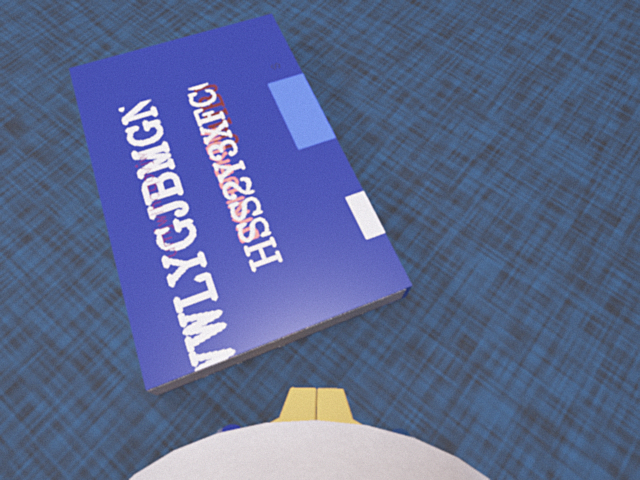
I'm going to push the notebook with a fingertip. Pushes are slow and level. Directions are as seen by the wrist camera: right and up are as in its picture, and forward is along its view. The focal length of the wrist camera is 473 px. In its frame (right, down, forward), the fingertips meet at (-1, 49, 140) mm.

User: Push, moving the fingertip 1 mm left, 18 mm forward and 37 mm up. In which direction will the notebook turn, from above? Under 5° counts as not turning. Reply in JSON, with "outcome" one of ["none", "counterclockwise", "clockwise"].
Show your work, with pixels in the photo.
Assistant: The push goes from (316, 406) to (313, 276).
In the photo, it goes mostly up.
The center of mass is at (224, 173).
The push's line passes right of the center of mass.
Pushing up, right of the center of mass, turns it counterclockwise.
Answer: {"outcome": "counterclockwise"}

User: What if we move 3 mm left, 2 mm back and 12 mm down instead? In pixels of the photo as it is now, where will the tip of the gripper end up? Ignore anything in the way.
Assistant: (307, 449)

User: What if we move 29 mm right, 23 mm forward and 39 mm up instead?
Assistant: (402, 269)
